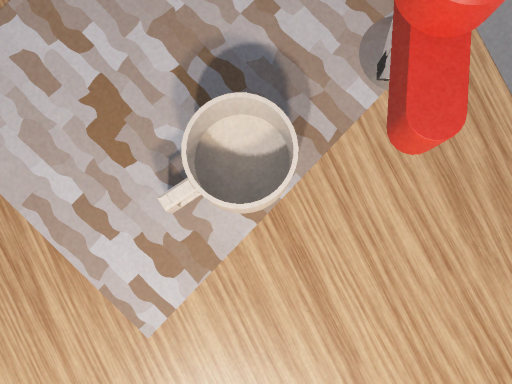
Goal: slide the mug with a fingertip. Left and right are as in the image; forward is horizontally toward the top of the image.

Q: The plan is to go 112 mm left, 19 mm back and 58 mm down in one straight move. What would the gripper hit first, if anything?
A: The mug
